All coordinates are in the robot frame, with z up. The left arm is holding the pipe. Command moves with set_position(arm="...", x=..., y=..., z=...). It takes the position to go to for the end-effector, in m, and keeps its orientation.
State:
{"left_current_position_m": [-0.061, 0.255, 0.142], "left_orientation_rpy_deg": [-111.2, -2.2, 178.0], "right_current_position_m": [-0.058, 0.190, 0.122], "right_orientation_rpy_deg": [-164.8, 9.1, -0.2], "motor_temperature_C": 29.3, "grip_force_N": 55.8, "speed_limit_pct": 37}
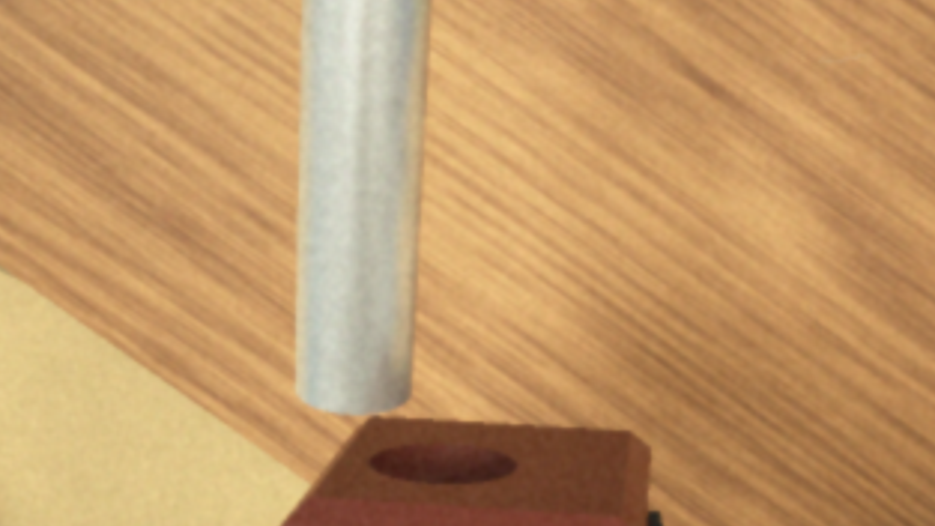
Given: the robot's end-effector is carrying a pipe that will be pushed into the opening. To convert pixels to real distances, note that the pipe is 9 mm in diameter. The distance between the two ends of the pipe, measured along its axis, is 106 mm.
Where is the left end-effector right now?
[-0.061, 0.255, 0.142]
